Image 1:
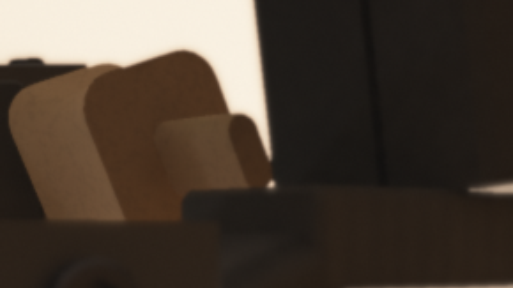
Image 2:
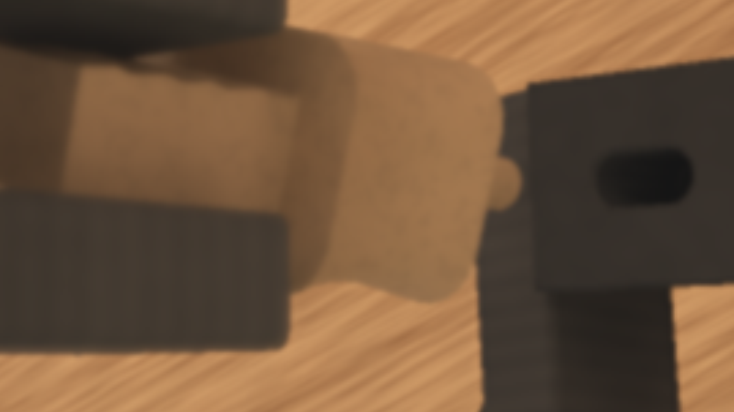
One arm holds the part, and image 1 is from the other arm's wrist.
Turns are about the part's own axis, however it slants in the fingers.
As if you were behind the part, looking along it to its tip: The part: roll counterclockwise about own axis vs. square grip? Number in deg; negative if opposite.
-15.5
